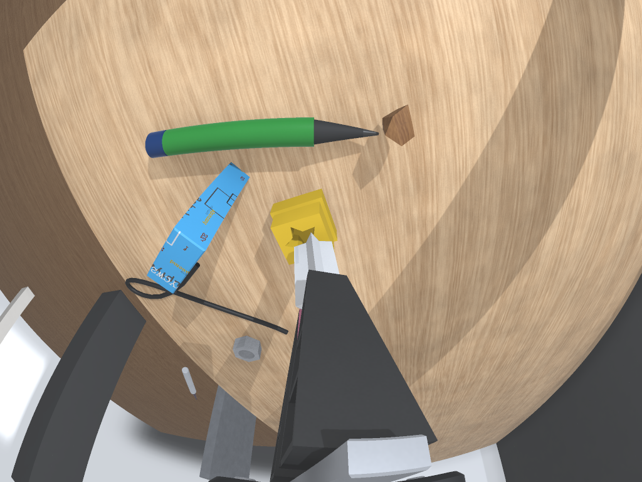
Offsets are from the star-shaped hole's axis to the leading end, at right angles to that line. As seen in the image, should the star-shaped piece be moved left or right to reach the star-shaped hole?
Left

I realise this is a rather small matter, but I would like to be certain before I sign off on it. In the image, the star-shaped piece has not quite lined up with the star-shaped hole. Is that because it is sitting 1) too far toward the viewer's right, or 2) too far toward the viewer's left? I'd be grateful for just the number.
1

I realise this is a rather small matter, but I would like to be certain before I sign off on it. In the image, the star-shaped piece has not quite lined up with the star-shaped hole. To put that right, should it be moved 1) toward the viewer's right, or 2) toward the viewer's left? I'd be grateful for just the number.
2

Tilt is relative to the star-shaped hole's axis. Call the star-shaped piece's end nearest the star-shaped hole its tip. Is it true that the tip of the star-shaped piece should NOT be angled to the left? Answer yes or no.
yes

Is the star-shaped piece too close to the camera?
No.
